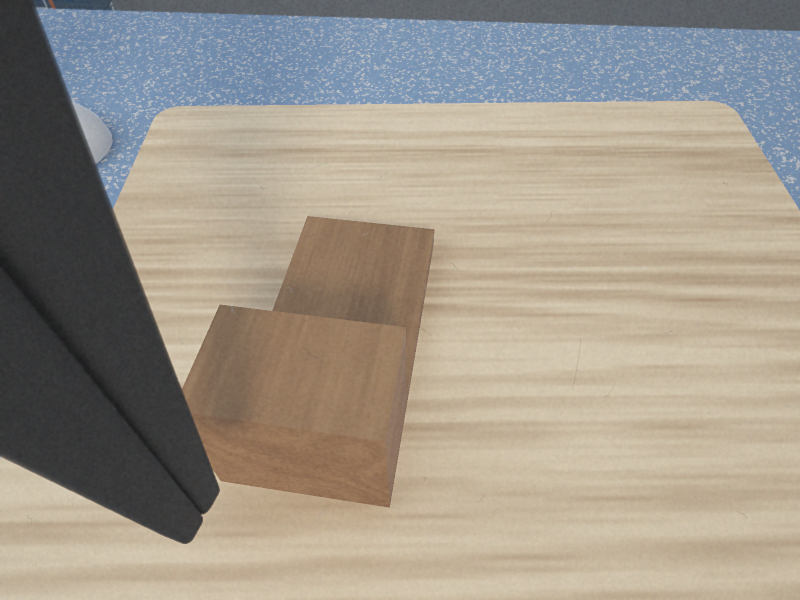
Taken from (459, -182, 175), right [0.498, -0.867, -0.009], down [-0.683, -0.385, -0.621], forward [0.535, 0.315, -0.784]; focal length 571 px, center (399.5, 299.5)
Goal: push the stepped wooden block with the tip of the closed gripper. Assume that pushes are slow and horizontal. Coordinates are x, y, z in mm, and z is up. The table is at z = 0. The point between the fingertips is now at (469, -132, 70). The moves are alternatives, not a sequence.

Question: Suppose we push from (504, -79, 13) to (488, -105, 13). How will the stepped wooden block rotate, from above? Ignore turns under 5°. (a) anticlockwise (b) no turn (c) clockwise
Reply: a

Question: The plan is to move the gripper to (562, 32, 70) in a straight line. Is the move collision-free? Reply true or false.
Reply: true

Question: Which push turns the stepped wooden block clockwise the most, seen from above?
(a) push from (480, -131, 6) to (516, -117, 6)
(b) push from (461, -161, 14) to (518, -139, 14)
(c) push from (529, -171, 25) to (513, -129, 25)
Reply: (c)

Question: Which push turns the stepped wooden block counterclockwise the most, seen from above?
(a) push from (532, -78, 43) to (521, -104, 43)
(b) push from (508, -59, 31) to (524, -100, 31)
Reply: (a)

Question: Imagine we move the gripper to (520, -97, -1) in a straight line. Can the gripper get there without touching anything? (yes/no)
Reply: no

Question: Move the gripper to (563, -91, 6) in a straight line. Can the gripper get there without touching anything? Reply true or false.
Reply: false
